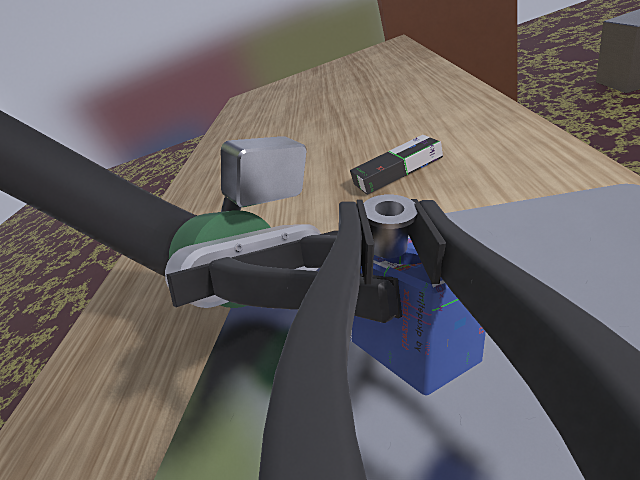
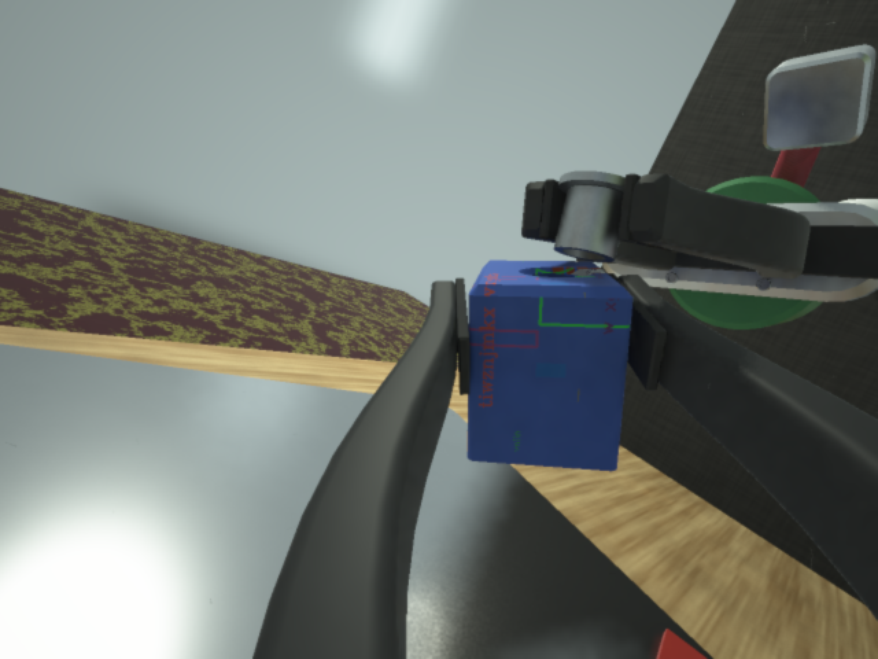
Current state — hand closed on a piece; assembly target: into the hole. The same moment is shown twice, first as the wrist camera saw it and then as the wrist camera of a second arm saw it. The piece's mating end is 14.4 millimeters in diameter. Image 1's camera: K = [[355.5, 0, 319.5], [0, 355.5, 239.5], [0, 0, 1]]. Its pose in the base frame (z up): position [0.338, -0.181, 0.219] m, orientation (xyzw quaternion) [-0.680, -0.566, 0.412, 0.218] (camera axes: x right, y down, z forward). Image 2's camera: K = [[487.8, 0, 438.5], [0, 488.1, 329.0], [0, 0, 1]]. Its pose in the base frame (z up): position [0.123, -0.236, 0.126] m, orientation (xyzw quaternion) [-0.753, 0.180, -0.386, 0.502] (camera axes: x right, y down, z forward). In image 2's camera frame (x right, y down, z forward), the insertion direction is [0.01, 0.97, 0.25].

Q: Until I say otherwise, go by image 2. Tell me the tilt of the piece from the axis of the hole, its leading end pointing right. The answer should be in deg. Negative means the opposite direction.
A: -10
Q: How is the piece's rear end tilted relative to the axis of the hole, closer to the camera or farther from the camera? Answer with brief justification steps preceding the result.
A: If it were straight, the piece would be seen about 84° from end-on
It's seen about 100° from end-on
Its rear end leans 100 - 84 = 16° farther from the camera, so its leading end points closer to the camera
So: farther
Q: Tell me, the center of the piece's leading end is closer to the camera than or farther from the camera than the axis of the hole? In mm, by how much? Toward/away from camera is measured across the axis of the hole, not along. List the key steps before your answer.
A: Image 2: leading end at [583, 254], hole at [555, 271]
Image 1: leading end at [387, 246], hole at [404, 255]
Let g be the gap along the axis, d the offset away from image 2's camera, and s the offset to the right in image 2
s ≈ 6.4 mm
In image 2 it looks 4.2 mm out along the axis: 0.99 g + 0.14 d = 4.2
In image 1 it looks -6.2 mm across the axis (right is positive): 0.65 d - 0.76 s = -6.2
Solving: g = 4.5 mm, d = -2.1 mm
So: 2.1 mm closer
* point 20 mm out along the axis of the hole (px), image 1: [405, 204]
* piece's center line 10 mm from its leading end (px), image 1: [388, 224]
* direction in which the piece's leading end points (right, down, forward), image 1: [0.08, 0.80, 0.59]
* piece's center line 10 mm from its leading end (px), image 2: [593, 213]
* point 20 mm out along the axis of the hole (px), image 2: [559, 188]
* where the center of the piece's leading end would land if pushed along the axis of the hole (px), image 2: [582, 273]
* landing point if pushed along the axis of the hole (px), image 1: [387, 257]
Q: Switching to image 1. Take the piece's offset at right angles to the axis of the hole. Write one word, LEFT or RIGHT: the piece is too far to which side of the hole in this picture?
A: LEFT
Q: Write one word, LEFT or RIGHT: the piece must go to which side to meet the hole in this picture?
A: RIGHT
